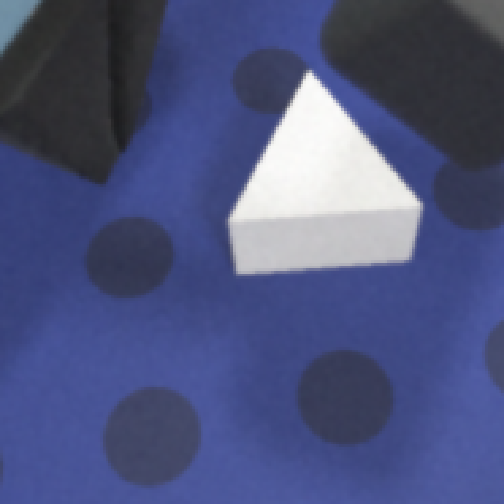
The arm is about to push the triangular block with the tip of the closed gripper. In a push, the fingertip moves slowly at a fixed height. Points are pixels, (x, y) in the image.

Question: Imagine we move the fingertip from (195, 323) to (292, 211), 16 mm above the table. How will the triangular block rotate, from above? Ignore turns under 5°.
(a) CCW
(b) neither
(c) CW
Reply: c
